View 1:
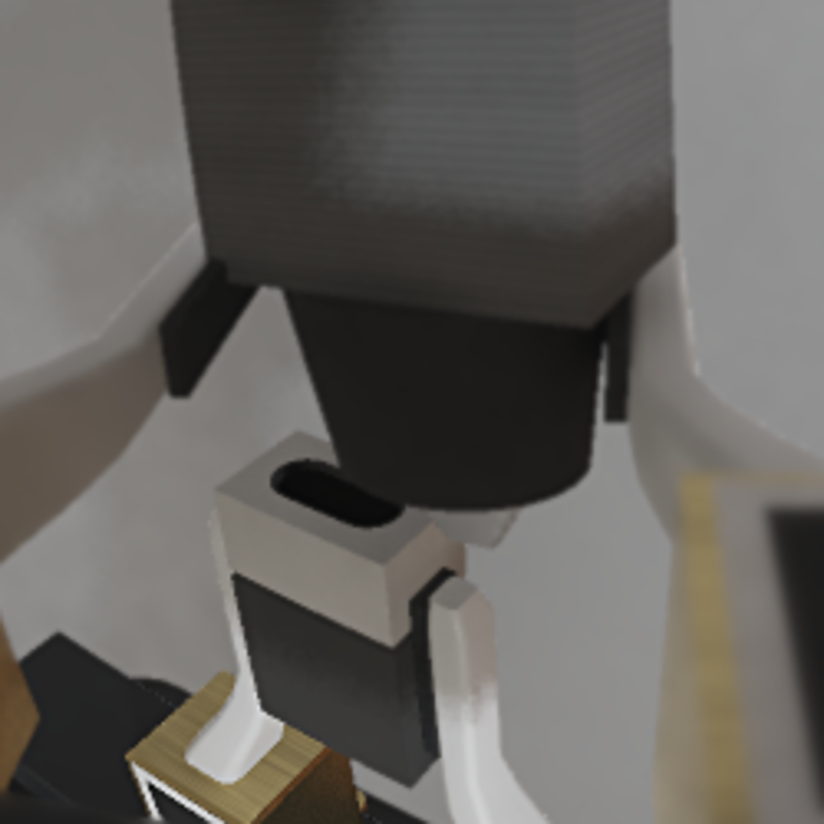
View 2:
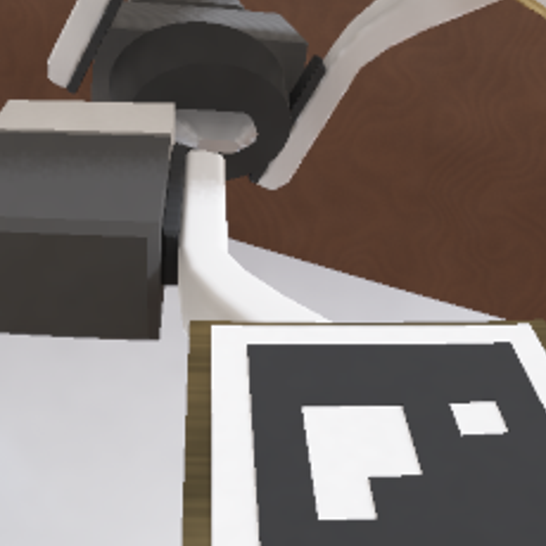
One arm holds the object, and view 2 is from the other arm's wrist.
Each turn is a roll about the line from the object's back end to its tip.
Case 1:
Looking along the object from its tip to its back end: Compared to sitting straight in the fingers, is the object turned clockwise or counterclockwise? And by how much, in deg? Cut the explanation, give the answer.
Counterclockwise, 22.4 degrees
